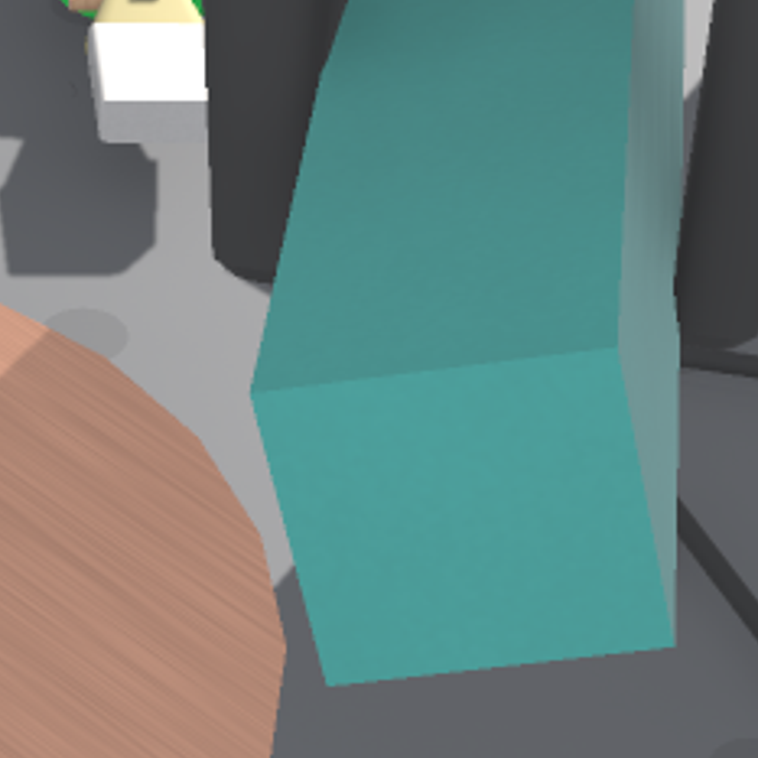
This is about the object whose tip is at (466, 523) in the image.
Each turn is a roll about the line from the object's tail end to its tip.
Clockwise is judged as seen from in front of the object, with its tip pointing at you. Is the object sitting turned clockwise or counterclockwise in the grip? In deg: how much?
Counterclockwise, 16 degrees
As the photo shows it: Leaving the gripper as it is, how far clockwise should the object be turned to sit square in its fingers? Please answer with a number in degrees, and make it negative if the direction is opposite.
+16
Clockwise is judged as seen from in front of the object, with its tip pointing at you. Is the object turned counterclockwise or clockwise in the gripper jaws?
Counterclockwise
